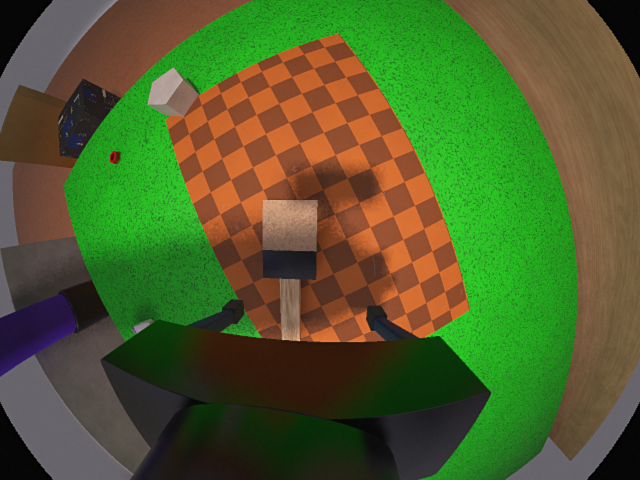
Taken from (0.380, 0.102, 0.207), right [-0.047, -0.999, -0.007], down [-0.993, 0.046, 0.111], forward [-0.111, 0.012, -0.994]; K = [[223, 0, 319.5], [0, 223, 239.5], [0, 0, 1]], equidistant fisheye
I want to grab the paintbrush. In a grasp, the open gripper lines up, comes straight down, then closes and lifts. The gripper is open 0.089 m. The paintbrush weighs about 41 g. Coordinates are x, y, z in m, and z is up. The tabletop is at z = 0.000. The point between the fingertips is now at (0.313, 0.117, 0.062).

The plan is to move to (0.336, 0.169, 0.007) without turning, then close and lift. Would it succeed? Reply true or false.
false

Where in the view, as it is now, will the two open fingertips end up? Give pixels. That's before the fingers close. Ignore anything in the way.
(211, 262) and (299, 267)

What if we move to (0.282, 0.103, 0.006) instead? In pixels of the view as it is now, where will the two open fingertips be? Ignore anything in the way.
(279, 313) and (369, 316)

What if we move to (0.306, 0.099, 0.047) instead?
(273, 309) and (385, 311)

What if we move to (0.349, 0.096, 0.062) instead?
(266, 259) and (396, 262)

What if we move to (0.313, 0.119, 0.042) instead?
(249, 298) and (359, 303)

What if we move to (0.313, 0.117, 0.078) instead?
(236, 317) and (371, 323)

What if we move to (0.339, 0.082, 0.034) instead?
(293, 264) and (401, 266)

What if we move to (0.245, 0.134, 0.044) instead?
(245, 364) and (342, 371)

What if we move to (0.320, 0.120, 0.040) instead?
(247, 289) and (357, 294)
